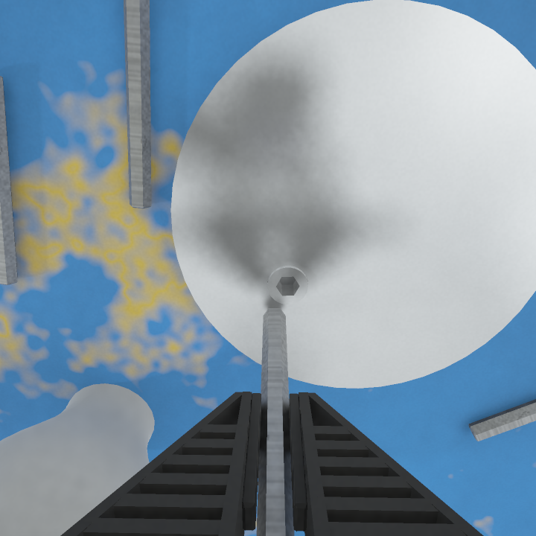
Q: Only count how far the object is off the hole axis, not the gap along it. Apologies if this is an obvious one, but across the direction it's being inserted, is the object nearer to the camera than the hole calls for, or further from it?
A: further

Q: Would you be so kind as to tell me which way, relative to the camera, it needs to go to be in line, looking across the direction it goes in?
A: Toward the camera

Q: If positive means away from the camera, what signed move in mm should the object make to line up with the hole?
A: -7.3 mm

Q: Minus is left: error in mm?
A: -3.7 mm

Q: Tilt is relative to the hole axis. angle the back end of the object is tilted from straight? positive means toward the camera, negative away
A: -11°
